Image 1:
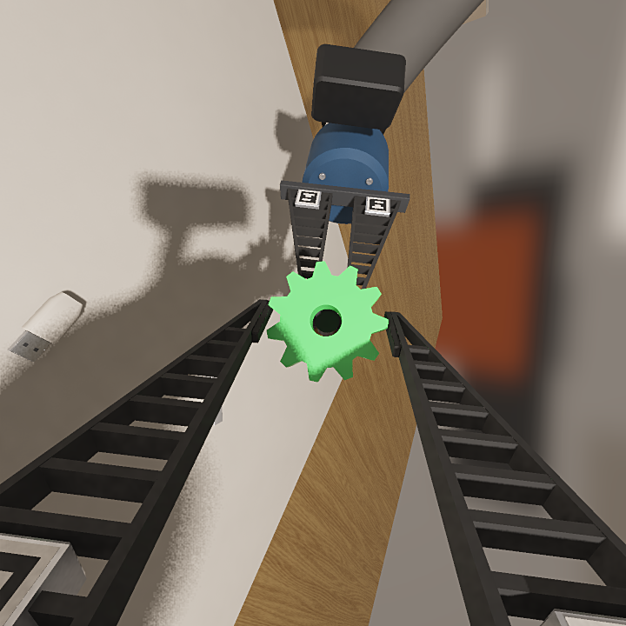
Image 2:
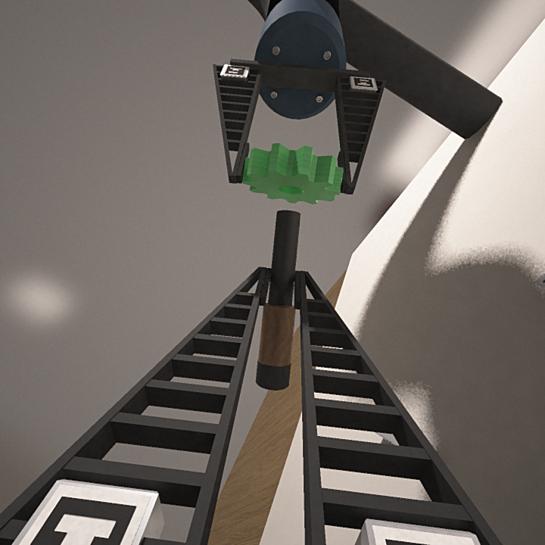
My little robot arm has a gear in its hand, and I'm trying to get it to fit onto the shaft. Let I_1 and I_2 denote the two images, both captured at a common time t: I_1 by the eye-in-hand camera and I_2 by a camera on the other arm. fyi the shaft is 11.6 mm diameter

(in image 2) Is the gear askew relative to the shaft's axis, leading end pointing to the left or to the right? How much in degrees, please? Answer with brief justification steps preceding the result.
Leading end at [290, 190]
10 mm back along its center line: [293, 169]
If it were straight, that would be at [292, 169]
The difference has a component of 1.1 px to the right
At about 2.05 px/mm, that's 1.1 / 2.05 = 0.5 mm
Its rear end leans asin(0.5 / 10) = 3° that way, so its leading end points to the left
=> 3° left

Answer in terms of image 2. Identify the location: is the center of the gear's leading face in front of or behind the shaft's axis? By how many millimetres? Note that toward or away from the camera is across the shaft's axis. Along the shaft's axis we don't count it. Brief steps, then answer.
Leading end at [290, 190], shaft at [288, 213]
Gap along the axis ≈ 11.9 mm
Pushed straight on, it lands at [288, 214]
Its miss has a component of 1.2 px away from the viewer
Scale that way ≈ 0.49 px/mm
Offset = 1.2 / 0.49 = 2.4 mm
=> 2.4 mm behind
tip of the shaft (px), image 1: [327, 320]
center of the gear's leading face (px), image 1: [327, 323]
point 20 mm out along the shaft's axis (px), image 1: [327, 315]
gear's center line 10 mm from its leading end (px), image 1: [326, 320]
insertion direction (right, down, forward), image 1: [0.04, 0.11, 0.99]
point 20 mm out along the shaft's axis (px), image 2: [292, 171]
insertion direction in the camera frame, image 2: [-0.10, 1.00, -0.01]
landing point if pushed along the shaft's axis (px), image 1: [326, 325]
